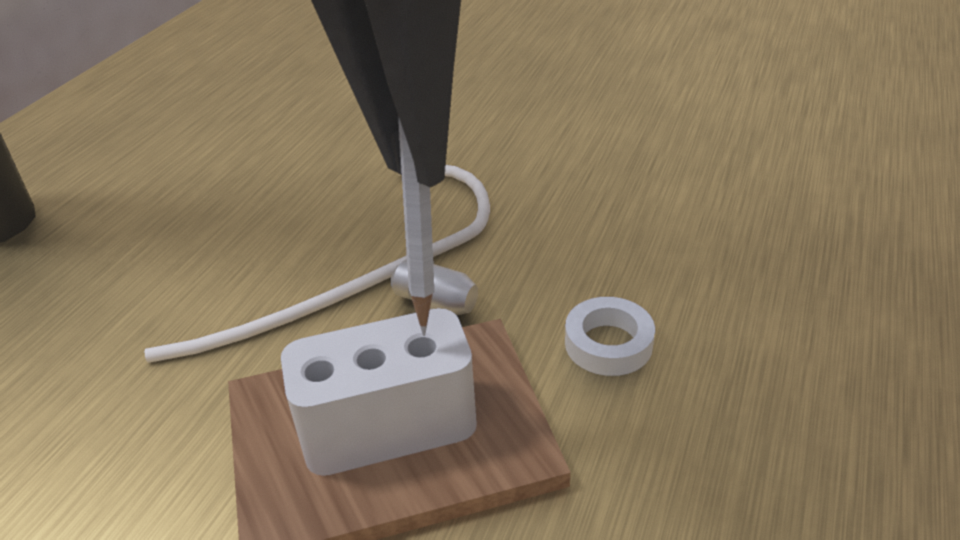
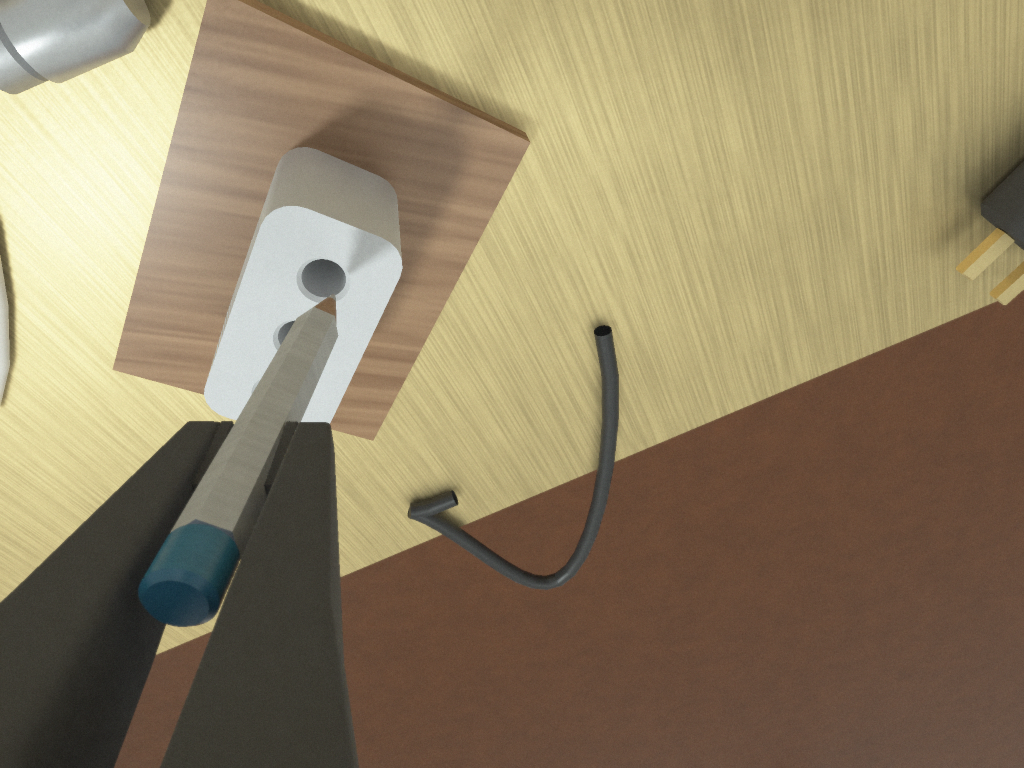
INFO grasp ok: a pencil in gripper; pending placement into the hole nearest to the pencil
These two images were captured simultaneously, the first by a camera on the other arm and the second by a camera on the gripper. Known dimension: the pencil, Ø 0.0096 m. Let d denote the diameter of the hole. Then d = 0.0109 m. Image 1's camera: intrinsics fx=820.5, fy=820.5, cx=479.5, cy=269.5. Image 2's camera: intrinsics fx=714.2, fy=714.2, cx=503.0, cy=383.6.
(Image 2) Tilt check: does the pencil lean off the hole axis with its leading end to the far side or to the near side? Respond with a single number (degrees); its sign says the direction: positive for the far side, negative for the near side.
8
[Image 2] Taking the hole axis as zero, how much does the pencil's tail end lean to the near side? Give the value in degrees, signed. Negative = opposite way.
8
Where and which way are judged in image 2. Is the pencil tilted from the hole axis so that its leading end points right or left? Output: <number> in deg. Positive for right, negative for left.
9
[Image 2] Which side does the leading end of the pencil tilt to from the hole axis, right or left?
right
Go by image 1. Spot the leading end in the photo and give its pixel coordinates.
(424, 335)
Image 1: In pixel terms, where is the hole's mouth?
(421, 345)
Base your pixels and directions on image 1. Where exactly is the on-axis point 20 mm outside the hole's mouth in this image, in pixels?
(416, 305)
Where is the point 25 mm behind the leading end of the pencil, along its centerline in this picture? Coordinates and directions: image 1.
(420, 275)
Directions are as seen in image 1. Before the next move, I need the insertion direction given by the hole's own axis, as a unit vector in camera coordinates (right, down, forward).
[0.04, 0.77, 0.64]
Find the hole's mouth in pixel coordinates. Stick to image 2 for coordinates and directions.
(323, 280)
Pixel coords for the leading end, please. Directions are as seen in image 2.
(333, 295)
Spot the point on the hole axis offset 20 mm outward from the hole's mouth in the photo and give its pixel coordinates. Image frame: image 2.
(319, 324)
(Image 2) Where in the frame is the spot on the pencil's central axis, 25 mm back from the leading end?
(311, 339)
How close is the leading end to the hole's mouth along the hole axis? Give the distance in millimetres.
7.1 mm
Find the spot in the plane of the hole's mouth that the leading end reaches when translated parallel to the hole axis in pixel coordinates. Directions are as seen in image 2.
(334, 281)
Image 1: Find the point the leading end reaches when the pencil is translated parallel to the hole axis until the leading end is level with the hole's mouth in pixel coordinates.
(425, 349)
